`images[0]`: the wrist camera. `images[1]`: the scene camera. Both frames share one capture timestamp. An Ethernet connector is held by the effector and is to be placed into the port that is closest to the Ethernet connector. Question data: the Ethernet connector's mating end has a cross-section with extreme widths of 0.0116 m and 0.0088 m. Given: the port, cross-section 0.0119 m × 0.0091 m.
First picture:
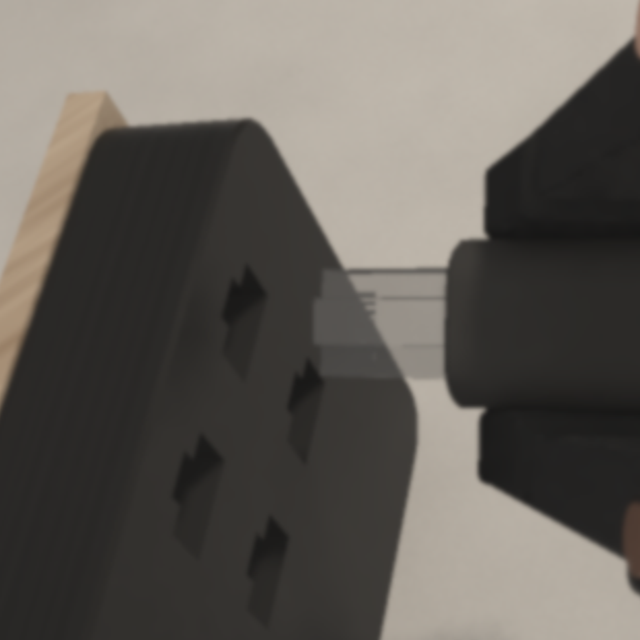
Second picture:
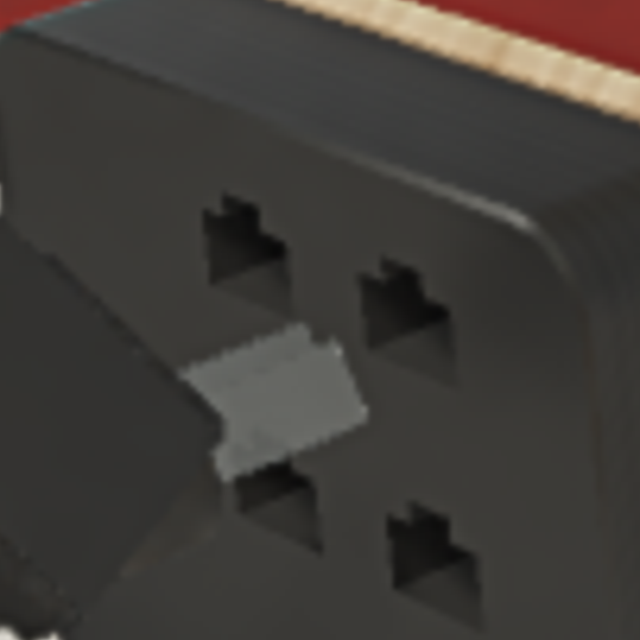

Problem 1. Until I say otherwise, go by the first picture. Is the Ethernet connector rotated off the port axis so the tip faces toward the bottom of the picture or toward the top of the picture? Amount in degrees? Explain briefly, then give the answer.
Tip at (330, 324)
30 mm back along its center line: (605, 325)
If it were straight, that would be at (605, 325)
The difference has a component of 0.0 px toward the bottom of the picture
At about 9.86 px/mm, that's 0.0 / 9.86 = 0.0 mm
Its rear end leans asin(0.0 / 30) = 0° that way
Answer: 0°

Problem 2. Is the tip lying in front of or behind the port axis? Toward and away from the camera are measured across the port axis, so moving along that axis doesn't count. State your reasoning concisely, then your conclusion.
The first picture: tip at (330, 324), port at (245, 323)
The second picture: tip at (319, 394), port at (407, 330)
Let g be the gap along the axis, d the offset away from the first picture's camera, and s the offset downward in the first picture
s ≈ 0.1 mm
In the first picture it looks 9.5 mm out along the axis: 0.9 g + 0.43 d = 9.5
In the second picture it looks 2.0 mm across the axis (down is positive): 1.0 d + 0.07 s = 2.0
Solving: g = 9.6 mm, d = 2.0 mm
Answer: Behind

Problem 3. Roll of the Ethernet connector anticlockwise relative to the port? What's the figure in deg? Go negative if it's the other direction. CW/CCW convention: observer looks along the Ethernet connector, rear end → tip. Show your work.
Across its tip, its midline runs from (329, 376) to (332, 271)
Matched to the port, that would run from (320, 369) to (340, 280)
So it's rolled about 29° anticlockwise
Answer: 29

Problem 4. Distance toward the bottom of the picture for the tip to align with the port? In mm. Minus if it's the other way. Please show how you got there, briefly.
Tip at (330, 324), port at (245, 323)
Gap along the axis ≈ 9.5 mm
Pushed straight in, it lands at (253, 323)
Its miss has a component of 0.5 px toward the bottom of the picture
Scale that way ≈ 8.81 px/mm
Offset = 0.5 / 8.81 = 0.1 mm
Answer: -0.1
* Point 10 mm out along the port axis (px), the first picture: (328, 323)
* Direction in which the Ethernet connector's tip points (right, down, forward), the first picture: [-0.90, -0.02, 0.44]
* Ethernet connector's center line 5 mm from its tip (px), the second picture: (265, 416)
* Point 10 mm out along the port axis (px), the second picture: (304, 372)
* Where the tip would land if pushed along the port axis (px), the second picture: (417, 353)

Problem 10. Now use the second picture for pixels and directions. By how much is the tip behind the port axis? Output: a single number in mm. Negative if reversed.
-0.1

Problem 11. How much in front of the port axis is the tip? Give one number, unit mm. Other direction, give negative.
0.1
